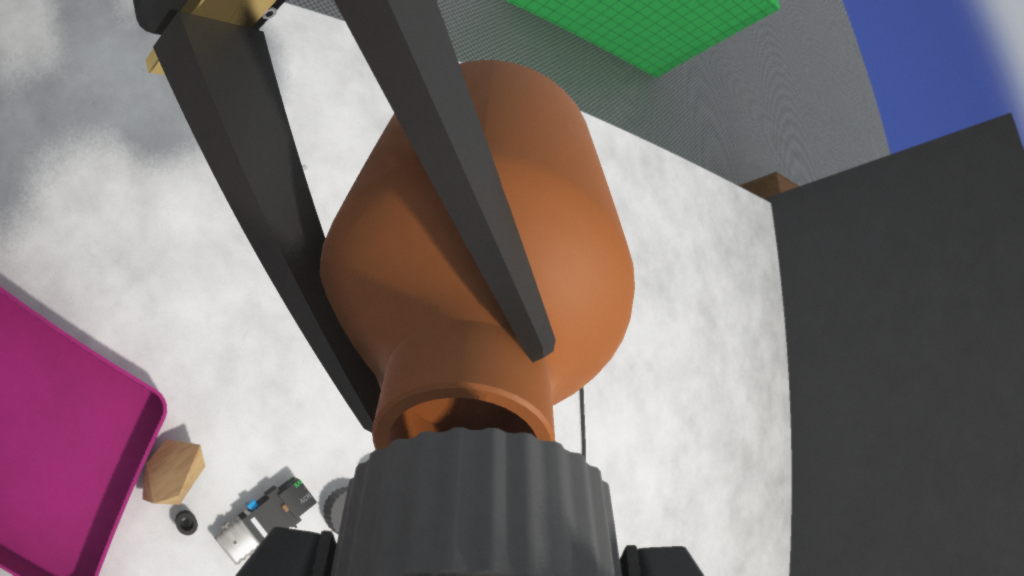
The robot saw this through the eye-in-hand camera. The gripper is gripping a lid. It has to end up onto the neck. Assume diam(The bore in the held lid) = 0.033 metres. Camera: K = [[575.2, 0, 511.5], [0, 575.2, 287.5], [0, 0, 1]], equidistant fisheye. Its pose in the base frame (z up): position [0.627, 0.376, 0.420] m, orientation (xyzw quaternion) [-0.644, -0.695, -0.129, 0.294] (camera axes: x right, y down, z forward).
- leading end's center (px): x=479, y=510
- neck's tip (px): x=462, y=449
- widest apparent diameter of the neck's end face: 176 px
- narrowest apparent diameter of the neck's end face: 109 px
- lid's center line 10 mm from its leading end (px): x=477, y=570
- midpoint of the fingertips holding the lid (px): x=478, y=563
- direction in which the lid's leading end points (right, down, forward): [-0.01, -0.59, 0.81]
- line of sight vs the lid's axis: 58.4°
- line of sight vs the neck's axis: 51.7°
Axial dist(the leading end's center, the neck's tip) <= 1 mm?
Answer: no
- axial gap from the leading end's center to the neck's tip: 18 mm
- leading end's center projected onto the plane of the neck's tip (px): x=483, y=421
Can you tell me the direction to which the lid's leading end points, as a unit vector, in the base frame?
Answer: [-0.77, 0.36, -0.53]
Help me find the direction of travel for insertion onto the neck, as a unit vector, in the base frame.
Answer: [-0.76, 0.38, -0.53]
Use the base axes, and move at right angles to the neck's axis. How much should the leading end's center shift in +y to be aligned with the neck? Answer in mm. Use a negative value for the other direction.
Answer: 0
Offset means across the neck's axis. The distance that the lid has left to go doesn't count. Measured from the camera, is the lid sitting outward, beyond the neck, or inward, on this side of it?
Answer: Inward
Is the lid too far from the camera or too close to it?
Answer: Too close to the camera, by 8 mm.
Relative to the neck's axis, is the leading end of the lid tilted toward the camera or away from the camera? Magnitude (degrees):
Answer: toward, 0.7°
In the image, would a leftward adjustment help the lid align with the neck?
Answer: Yes
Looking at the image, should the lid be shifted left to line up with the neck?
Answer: Yes
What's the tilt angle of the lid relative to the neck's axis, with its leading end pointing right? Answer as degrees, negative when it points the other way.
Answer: -0.7
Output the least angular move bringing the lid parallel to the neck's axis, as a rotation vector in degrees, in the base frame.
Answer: [0, 0, -1]
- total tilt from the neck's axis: 1.1°
